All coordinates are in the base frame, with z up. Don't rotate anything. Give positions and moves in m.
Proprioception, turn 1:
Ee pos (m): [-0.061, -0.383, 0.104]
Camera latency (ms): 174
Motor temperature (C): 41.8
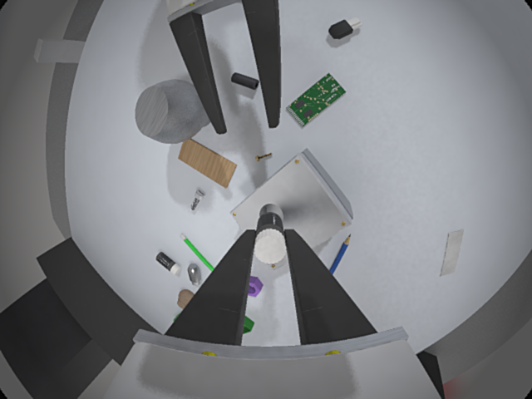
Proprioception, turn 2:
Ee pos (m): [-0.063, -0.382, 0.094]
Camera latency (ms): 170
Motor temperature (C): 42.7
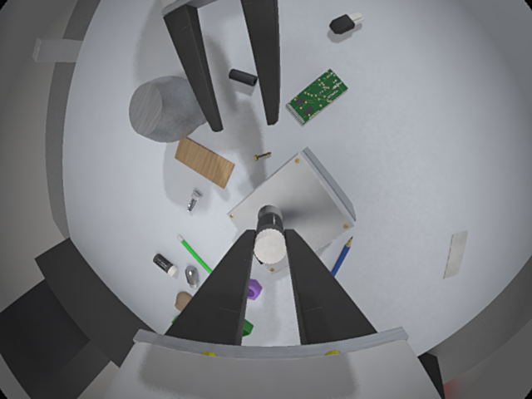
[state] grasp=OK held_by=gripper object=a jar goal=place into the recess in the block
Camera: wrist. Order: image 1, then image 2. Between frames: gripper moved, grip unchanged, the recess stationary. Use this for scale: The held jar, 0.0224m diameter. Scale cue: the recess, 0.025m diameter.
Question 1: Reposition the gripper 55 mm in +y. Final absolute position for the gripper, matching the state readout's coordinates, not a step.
[-0.063, -0.327, 0.094]
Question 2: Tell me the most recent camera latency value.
170 ms
